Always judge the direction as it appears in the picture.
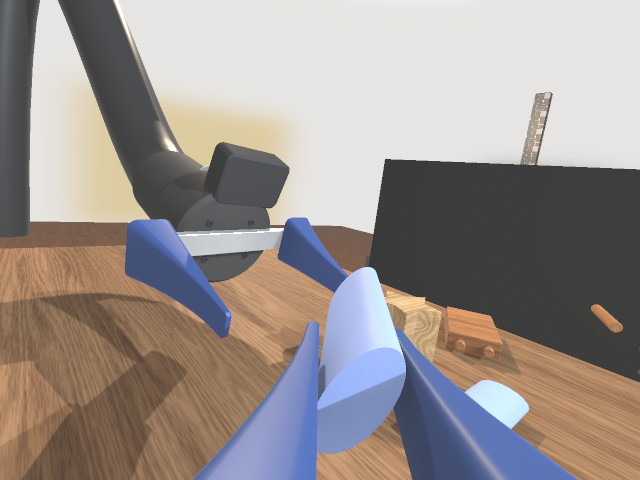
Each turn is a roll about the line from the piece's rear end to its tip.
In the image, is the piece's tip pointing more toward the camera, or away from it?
Away
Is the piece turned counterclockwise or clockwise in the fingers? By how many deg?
29.4° clockwise
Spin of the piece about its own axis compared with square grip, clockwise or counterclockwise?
Clockwise
